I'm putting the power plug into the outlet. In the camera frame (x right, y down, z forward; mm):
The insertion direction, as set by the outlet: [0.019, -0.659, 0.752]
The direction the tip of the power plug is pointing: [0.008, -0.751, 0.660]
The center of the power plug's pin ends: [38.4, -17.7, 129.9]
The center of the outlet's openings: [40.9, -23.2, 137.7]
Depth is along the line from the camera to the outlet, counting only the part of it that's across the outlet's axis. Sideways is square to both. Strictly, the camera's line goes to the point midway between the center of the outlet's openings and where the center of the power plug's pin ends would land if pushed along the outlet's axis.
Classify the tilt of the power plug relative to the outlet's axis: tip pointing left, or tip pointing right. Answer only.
Right

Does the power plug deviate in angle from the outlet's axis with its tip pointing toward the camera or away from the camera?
Toward

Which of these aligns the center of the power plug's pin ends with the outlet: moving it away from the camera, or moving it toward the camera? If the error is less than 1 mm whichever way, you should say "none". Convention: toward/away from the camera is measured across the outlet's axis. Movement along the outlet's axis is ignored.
Away
